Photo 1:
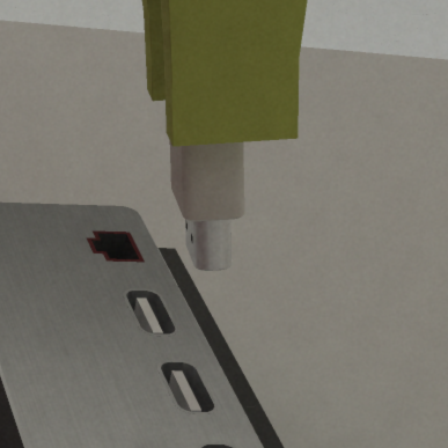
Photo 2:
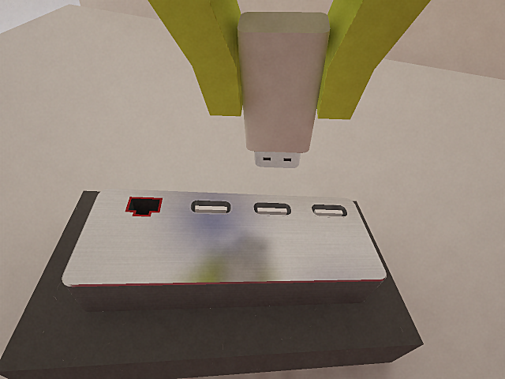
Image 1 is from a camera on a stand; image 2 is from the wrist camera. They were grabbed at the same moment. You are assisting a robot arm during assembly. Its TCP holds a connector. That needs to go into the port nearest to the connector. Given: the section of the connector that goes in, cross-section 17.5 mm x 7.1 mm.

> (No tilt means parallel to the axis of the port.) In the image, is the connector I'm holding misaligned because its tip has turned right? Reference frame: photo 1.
Yes
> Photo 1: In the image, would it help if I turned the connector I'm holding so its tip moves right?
No
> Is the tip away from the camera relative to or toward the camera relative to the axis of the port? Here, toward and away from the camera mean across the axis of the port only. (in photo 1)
Away
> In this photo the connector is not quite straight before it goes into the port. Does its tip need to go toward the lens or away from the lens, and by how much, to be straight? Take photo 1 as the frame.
Away from the lens, 7°
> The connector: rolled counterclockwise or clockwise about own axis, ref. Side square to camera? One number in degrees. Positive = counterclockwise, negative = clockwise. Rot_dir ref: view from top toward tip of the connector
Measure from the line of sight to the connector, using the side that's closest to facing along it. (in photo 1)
8
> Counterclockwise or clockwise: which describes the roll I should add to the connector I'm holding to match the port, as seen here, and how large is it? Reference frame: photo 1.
Counterclockwise, 9°.
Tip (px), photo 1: [208, 255]
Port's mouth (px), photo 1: [187, 386]
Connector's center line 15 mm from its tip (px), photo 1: [206, 180]
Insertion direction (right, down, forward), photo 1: [-0.11, 0.89, 0.44]
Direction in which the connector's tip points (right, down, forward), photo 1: [0.07, 0.95, 0.29]
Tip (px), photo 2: [276, 161]
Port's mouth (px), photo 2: [272, 208]
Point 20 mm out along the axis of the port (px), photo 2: [281, 176]
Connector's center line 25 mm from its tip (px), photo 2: [279, 108]
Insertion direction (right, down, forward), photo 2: [-0.15, 0.70, 0.70]
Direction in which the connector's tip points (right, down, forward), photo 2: [0.02, 0.58, 0.82]
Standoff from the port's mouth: 28 mm
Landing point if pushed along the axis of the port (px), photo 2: [265, 208]
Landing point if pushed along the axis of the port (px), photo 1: [183, 376]
